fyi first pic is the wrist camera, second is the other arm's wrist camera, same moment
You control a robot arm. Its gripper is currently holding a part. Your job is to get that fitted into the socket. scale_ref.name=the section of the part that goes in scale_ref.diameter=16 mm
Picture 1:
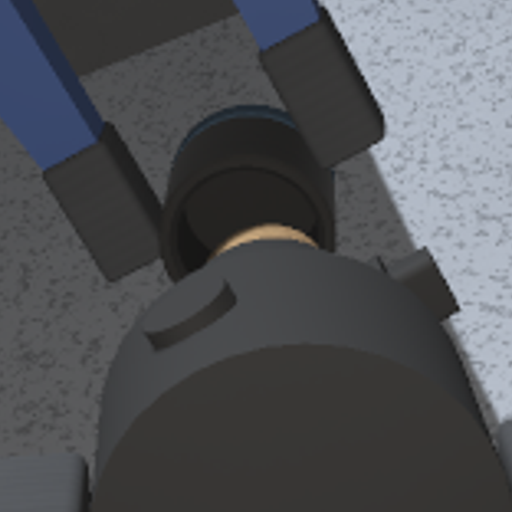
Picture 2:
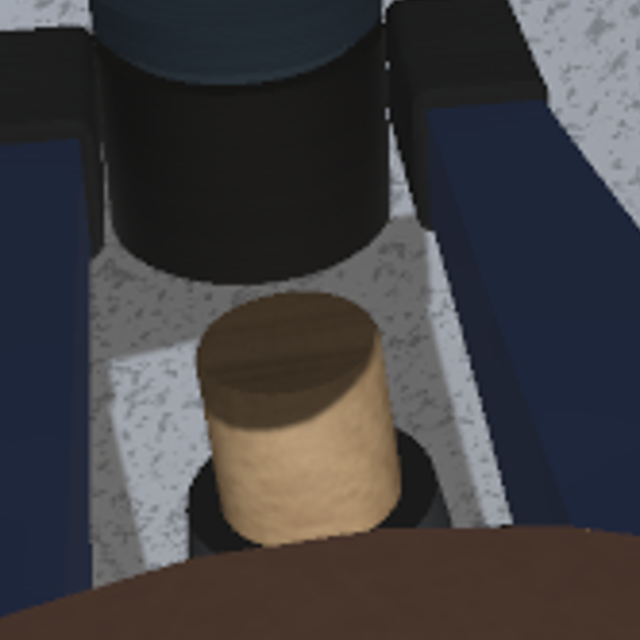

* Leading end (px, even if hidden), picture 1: (267, 286)
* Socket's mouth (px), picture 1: (247, 241)
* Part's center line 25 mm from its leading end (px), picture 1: (277, 360)
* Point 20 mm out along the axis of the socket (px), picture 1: (242, 300)
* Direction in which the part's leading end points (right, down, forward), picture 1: [-0.05, -0.42, 0.91]
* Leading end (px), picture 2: (286, 340)
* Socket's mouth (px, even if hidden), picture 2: (251, 211)
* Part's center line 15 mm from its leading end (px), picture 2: (309, 482)
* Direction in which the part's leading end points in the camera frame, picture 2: [-0.15, -0.89, -0.42]
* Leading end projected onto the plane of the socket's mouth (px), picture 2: (277, 197)
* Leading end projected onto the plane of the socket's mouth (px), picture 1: (269, 245)

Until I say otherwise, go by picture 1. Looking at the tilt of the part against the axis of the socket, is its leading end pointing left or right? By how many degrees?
3.6 deg left

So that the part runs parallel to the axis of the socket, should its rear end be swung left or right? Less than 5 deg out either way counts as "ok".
ok

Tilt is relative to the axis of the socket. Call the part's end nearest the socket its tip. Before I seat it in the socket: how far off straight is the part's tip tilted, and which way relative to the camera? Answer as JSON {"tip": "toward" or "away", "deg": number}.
{"tip": "away", "deg": 3.1}

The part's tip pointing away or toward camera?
away

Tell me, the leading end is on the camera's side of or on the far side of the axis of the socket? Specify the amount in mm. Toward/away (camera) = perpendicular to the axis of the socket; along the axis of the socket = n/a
0.3 mm to the far side

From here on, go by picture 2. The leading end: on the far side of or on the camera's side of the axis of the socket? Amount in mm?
1.9 mm to the far side

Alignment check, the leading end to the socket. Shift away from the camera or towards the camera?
Towards

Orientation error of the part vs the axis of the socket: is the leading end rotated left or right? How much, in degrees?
4.7 deg left
